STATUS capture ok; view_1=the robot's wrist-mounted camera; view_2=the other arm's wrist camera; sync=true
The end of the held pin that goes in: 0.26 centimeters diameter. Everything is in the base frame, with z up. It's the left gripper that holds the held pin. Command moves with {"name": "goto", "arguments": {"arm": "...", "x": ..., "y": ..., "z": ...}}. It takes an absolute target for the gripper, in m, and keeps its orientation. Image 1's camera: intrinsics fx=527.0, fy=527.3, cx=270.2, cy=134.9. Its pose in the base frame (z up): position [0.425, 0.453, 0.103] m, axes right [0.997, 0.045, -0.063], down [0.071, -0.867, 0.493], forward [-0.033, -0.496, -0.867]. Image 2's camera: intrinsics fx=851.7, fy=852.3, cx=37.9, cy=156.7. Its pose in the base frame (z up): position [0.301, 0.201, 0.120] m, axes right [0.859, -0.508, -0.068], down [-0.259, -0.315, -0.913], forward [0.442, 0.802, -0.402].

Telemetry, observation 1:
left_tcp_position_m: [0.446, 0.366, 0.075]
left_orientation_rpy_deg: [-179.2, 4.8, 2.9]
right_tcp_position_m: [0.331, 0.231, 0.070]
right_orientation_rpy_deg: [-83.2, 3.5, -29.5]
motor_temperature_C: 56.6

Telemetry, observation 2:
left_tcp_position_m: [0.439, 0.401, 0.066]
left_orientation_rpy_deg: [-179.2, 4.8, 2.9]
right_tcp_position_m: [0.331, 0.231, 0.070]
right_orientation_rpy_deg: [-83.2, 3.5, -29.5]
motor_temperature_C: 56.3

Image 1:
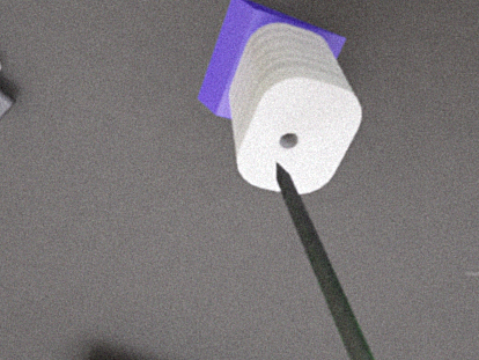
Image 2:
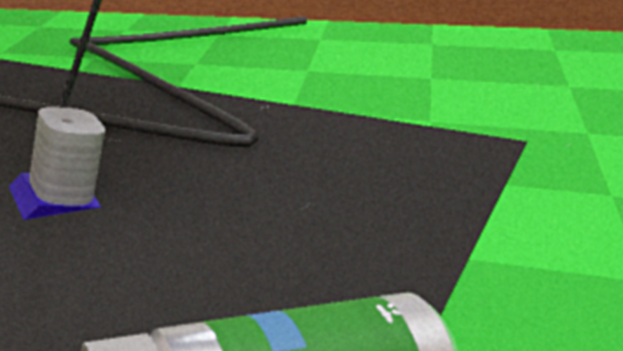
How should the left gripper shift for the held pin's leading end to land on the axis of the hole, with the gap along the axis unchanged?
{"name": "goto", "arguments": {"arm": "left", "x": 0.442, "y": 0.401, "z": 0.065}}
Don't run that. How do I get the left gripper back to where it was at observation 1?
{"name": "goto", "arguments": {"arm": "left", "x": 0.446, "y": 0.366, "z": 0.075}}
